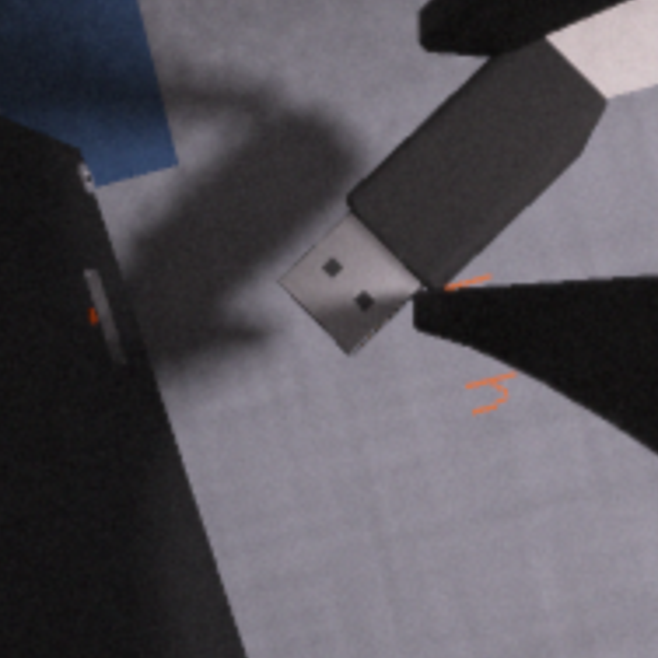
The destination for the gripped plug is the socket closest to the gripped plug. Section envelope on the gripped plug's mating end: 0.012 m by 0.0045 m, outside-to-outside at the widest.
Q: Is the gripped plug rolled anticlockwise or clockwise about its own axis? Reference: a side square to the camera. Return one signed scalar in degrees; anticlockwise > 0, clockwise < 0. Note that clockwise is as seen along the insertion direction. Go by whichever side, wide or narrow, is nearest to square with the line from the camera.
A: -7
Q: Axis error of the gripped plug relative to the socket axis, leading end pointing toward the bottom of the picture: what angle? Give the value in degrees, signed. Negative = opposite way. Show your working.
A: Leading end at (314, 320)
30 mm back along its center line: (499, 141)
If it were straight, that would be at (560, 235)
The difference has a component of 108.9 px toward the top of the picture
At about 8.67 px/mm, that's 108.9 / 8.67 = 12.6 mm
Its rear end leans asin(12.6 / 30) = 25° that way, so its leading end points toward the bottom of the picture
Answer: 25
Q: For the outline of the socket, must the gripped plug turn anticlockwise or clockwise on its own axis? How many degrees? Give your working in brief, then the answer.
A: Across its leading end, its midline runs from (279, 283) to (350, 357)
Matched to the socket, that would run from (279, 283) to (350, 357)
So it's rolled about 0°
Answer: 0 deg
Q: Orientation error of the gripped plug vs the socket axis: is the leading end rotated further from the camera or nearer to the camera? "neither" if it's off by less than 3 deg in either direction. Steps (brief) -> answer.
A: If it were straight, the gripped plug would be seen about 81° from end-on
It's seen about 88° from end-on
Its rear end leans 88 - 81 = 7° further from the camera, so its leading end points nearer to the camera
Answer: Nearer
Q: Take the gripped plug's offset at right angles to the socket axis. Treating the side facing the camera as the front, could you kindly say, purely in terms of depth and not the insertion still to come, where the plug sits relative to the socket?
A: In front of it
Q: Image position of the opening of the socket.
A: (105, 317)
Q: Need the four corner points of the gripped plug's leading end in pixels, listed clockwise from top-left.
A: (276, 281), (281, 284), (351, 357), (348, 356)
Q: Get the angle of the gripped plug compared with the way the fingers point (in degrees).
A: 77 deg
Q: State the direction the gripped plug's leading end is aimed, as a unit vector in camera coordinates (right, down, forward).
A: [-0.72, 0.69, -0.03]
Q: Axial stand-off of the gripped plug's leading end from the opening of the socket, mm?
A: 28.0 mm
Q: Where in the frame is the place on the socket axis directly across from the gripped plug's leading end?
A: (308, 246)
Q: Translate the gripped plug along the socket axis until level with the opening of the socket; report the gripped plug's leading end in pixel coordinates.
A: (92, 396)
